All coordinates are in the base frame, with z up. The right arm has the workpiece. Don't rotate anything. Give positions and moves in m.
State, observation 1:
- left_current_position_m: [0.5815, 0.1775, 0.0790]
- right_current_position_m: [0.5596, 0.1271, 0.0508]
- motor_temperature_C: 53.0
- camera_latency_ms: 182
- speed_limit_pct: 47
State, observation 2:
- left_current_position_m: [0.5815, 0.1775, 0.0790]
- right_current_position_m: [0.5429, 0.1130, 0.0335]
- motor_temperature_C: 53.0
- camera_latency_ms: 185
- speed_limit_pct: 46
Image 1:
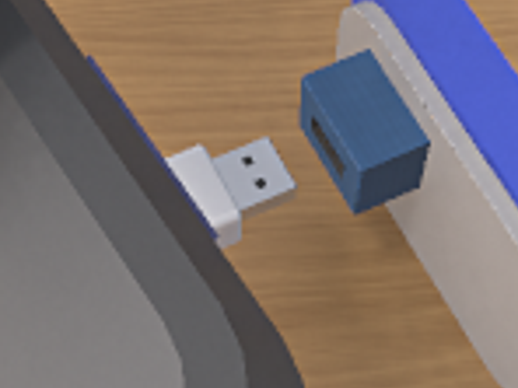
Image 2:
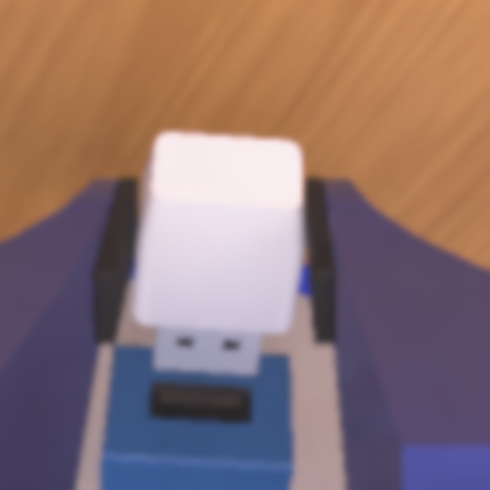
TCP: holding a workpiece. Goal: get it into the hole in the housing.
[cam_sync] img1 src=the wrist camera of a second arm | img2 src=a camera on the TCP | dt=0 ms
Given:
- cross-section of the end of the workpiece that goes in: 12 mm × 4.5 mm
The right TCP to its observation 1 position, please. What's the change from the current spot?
[0.0167, 0.0141, 0.0173]

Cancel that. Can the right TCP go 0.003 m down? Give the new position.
[0.5429, 0.1130, 0.0305]
